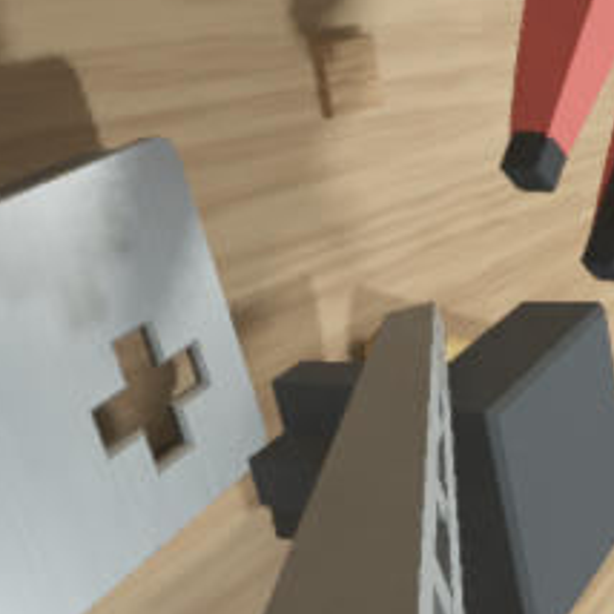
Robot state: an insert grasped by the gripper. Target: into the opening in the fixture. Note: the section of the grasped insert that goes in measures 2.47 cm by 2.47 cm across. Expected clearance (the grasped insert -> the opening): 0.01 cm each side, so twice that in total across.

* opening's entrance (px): (154, 396)
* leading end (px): (305, 442)
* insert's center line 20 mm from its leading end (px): (411, 453)
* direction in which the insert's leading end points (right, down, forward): [-0.85, 0.00, 0.53]
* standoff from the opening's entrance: 39 mm
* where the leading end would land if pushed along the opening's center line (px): (133, 423)

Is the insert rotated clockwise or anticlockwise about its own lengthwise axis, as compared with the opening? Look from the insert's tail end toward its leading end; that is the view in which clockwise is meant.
clockwise

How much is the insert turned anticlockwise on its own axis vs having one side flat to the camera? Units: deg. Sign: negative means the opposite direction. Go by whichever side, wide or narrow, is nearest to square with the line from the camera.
32

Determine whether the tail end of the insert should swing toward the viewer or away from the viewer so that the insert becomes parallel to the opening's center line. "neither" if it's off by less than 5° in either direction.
neither

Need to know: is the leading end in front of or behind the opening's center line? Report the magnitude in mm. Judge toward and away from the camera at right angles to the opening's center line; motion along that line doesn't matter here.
4 mm in front

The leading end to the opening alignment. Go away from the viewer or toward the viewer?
away

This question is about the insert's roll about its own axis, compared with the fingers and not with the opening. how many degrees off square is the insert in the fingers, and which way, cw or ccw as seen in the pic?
11° cw

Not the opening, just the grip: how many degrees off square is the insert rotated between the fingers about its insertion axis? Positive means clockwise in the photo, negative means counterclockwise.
11°
